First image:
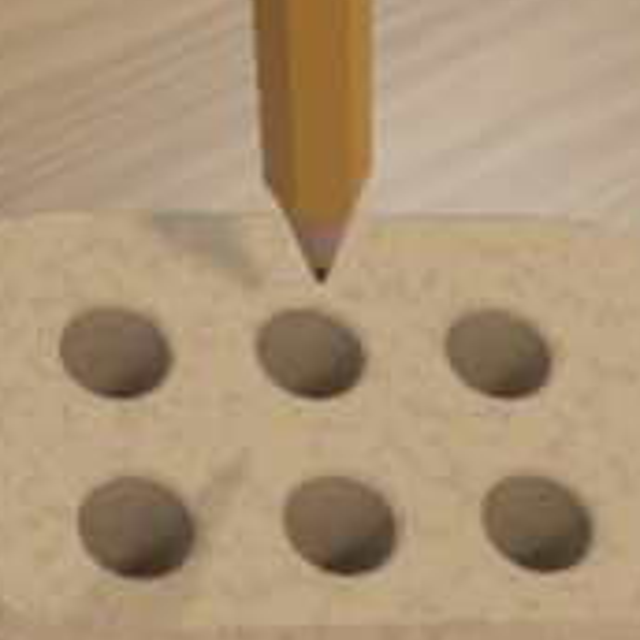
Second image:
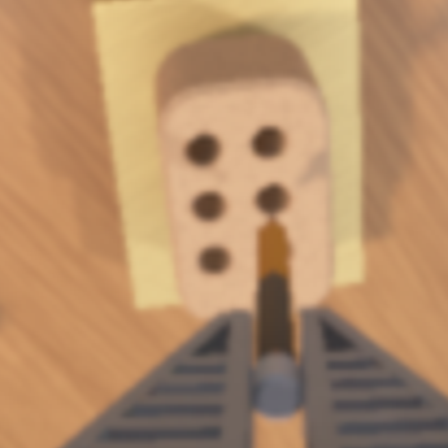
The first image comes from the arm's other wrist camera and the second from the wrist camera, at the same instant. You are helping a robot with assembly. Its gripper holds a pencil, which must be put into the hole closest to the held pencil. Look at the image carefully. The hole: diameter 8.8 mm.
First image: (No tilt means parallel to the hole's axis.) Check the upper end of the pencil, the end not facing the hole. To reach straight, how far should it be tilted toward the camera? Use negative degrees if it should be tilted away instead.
-11°

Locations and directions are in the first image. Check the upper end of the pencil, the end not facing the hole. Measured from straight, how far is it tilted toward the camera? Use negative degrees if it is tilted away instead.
11°

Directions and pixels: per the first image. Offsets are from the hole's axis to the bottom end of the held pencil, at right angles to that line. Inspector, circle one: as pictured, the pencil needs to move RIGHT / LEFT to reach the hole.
Right

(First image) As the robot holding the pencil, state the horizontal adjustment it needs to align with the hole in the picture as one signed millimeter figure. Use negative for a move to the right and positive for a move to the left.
-1.2 mm

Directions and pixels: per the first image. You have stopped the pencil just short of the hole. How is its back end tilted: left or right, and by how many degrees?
Left, 10°

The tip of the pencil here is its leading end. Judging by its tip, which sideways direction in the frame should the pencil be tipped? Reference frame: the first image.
Left

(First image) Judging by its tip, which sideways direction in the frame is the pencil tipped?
Right

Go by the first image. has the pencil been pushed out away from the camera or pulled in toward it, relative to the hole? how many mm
pulled in toward the camera, 2.3 mm
